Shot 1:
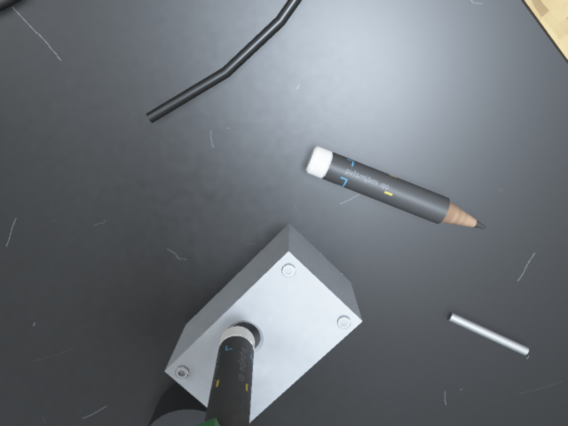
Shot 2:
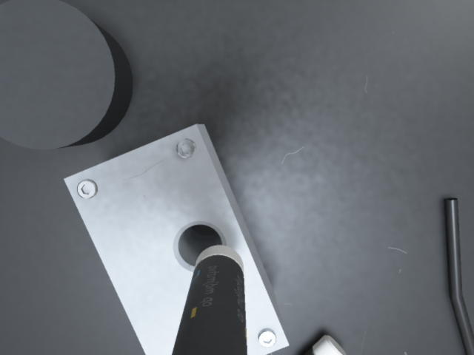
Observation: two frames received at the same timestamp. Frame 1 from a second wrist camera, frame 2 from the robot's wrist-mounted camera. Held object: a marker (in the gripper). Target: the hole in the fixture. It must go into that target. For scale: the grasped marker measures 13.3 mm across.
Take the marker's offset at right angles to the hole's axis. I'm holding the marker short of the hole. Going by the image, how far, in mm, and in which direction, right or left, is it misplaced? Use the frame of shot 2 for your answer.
6.5 mm, right
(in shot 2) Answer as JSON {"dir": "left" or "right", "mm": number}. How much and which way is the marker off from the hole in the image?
{"dir": "right", "mm": 6.5}
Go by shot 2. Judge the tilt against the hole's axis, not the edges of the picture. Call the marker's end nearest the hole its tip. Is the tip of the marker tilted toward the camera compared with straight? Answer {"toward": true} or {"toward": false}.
{"toward": true}
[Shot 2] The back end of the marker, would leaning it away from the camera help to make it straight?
No
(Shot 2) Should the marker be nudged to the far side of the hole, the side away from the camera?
No
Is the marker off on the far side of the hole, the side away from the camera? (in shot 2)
Yes
